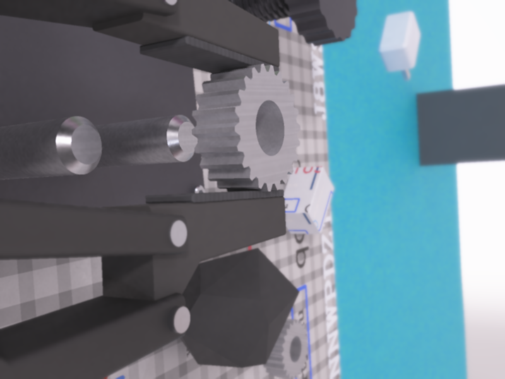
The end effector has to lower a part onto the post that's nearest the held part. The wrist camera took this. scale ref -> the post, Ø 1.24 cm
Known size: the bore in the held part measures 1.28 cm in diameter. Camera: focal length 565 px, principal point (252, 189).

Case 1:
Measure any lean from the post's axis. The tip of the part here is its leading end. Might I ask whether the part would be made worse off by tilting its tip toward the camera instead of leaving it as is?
No
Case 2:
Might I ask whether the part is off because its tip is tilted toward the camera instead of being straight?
No
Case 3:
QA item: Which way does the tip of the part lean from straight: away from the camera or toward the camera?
The tip leans 2° away from the camera.
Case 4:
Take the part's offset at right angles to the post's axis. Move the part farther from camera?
Yes
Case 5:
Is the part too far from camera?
No
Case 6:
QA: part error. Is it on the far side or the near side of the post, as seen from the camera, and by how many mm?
Near side, 4.1 mm
